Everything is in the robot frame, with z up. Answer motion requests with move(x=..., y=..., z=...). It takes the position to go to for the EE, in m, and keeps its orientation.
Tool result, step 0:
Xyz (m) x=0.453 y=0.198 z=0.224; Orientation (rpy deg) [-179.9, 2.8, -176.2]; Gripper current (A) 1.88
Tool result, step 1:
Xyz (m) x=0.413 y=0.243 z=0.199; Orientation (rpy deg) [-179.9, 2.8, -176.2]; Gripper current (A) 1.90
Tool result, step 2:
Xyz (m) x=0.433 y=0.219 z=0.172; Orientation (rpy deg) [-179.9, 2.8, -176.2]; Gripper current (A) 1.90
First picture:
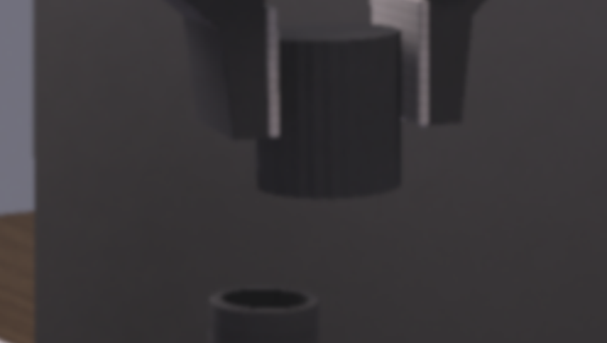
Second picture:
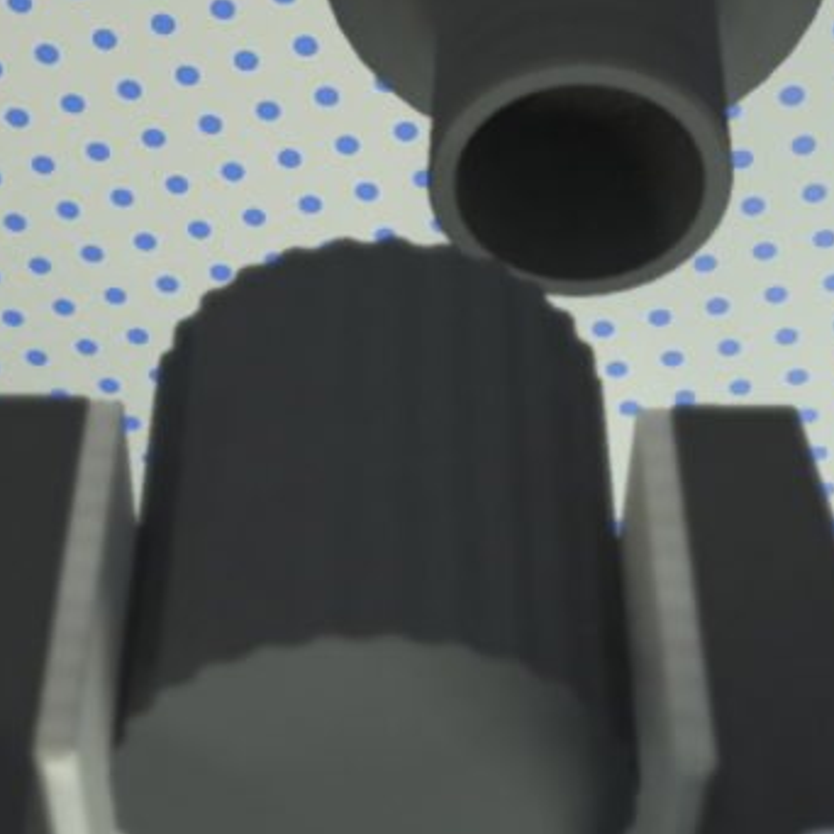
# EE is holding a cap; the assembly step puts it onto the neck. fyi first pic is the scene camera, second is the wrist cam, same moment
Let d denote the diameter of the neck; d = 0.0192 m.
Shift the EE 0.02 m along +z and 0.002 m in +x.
move(x=0.435, y=0.219, z=0.192)

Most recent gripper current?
1.90 A

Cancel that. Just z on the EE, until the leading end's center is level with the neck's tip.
move(x=0.433, y=0.219, z=0.152)

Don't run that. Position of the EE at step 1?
x=0.413 y=0.243 z=0.199

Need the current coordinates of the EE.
x=0.433 y=0.219 z=0.172
